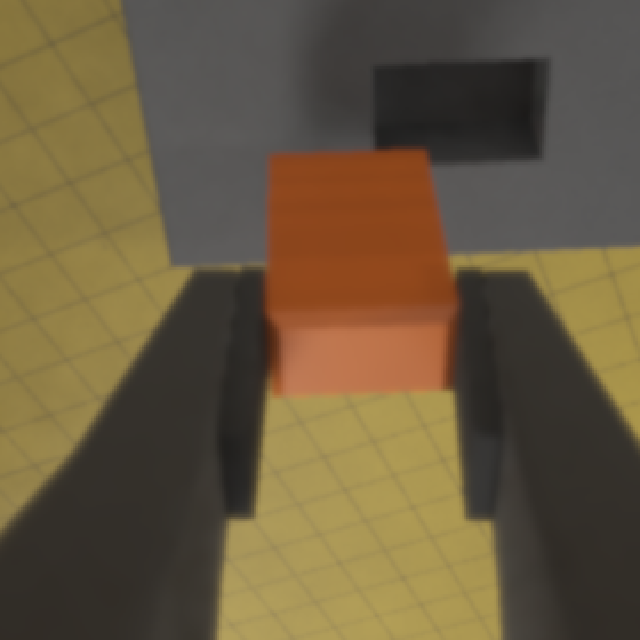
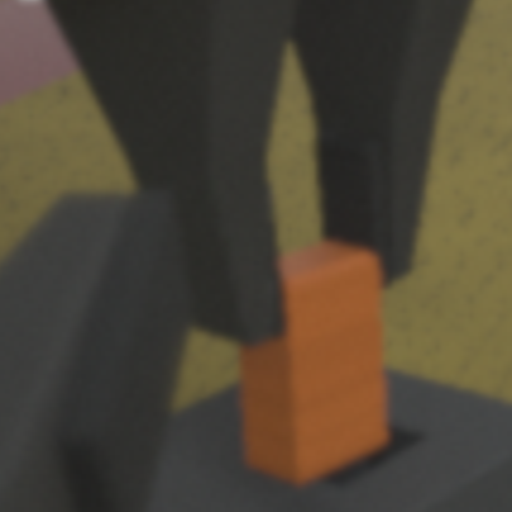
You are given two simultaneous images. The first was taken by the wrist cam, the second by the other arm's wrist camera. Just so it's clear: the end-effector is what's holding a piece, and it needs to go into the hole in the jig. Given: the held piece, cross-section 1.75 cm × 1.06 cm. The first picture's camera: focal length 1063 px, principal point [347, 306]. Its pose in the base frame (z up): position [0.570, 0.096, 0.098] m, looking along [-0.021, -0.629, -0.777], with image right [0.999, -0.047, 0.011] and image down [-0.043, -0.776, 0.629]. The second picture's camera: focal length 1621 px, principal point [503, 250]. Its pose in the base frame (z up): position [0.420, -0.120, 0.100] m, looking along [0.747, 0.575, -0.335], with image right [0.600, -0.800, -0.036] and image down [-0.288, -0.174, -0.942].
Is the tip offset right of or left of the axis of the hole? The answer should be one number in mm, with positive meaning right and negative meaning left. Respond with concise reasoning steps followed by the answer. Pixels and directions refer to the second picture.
Tip at [318, 460], hole at [354, 449]
Gap along the axis ≈ 5.4 mm
Pushed straight in, it lands at [321, 493]
Its miss has a component of 36.5 px left
Scale that way ≈ 6.78 px/mm
Offset = 36.5 / 6.78 = 5.4 mm
So: -5.4

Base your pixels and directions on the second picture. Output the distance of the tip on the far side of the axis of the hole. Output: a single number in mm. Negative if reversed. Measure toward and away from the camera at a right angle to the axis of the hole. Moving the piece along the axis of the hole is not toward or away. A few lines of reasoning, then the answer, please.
The second picture: tip at [318, 460], hole at [354, 449]
The first picture: tip at [347, 186], hole at [459, 114]
Let g be the gap along the axis, d the offset away from the second picture's camera, and s the offset to the right in the second picture
s ≈ -5.4 mm
In the second picture it looks -1.1 mm out along the axis: 0.9 g + 0.44 d + 0.01 s = -1.1
In the first picture it looks -14.2 mm across the axis (right is positive): 0.83 d + 0.56 s = -14.2
Solving: g = 5.4 mm, d = -13.5 mm
So: -13.5

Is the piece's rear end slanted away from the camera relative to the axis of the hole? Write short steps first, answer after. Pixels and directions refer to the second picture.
If it were straight, the piece would be seen about 63° from end-on
It's seen about 65° from end-on
Its rear end leans 65 - 63 = 2° away from the camera, so its tip points toward the camera
So: Yes

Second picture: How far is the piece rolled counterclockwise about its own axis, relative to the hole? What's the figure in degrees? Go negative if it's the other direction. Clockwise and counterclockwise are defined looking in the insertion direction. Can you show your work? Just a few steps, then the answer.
Across its tip, its midline runs from [279, 478] to [355, 443]
Matched to the hole, that would run from [281, 479] to [353, 442]
So it's rolled about 2° clockwise
So: -2
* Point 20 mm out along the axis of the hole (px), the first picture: [478, 211]
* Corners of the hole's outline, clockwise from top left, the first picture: [371, 67], [550, 58], [542, 159], [375, 166]
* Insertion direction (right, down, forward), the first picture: [-0.01, -0.63, 0.78]
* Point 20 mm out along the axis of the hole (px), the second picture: [345, 329]
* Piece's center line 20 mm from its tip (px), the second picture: [310, 330]
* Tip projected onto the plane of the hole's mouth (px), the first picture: [346, 161]

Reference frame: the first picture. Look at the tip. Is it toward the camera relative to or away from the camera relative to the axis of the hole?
Away

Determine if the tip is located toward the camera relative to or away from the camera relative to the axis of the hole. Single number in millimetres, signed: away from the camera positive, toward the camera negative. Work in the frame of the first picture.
4.6
